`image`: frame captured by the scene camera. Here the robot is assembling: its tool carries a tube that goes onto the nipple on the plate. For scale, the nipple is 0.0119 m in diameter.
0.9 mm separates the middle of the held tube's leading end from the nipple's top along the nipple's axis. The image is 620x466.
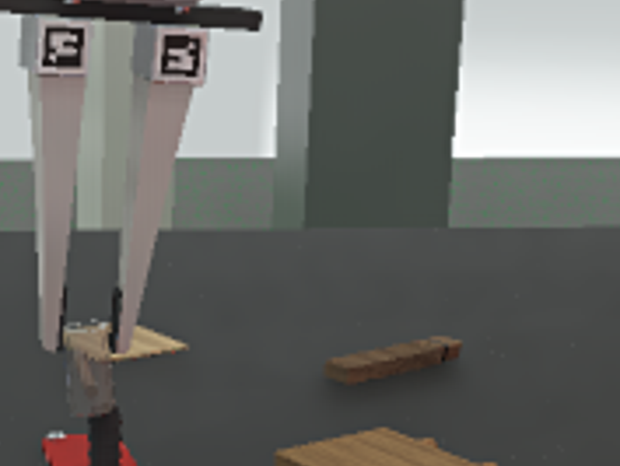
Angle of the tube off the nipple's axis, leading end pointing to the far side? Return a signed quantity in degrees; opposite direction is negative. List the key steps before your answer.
If it were straight, the tube would be seen about 72° from end-on
It's seen about 74° from end-on
Its top leans 74 - 72 = 2° to the far side, so its leading end points to the near side
So: -2
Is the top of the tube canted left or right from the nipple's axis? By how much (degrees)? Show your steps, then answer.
Leading end at [92, 410]
20 mm back along its center line: [86, 351]
If it were straight, that would be at [93, 352]
The difference has a component of 6.3 px left
At about 3.06 px/mm, that's 6.3 / 3.06 = 2.1 mm
Its top leans asin(2.1 / 20) = 6° that way, so its leading end points right
So: Left, 6 deg
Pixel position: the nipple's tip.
[104, 407]
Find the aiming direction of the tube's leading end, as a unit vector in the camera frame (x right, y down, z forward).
[0.10, 0.95, 0.29]
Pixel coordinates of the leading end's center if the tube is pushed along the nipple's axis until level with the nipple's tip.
[92, 413]
